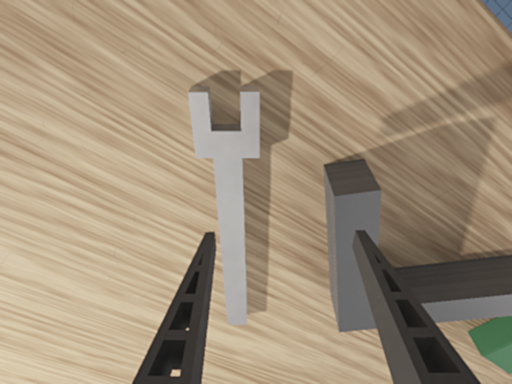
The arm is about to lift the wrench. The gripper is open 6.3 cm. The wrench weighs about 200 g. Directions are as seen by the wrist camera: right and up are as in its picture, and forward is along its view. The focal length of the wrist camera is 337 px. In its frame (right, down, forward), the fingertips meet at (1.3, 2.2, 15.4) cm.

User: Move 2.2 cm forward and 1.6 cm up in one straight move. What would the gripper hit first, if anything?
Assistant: The L-shaped block

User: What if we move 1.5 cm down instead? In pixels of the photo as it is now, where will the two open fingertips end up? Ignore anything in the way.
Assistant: (215, 272) and (353, 270)

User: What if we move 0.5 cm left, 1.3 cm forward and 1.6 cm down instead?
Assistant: (208, 268) and (335, 267)

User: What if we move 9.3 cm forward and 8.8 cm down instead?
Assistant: (230, 341) and (316, 340)

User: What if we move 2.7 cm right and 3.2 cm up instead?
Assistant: (275, 170) and (413, 169)

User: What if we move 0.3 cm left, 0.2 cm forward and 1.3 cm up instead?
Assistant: (208, 211) and (344, 210)

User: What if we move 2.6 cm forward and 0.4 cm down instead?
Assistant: (221, 240) and (338, 239)

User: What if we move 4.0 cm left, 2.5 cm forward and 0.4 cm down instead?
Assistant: (146, 241) and (265, 240)
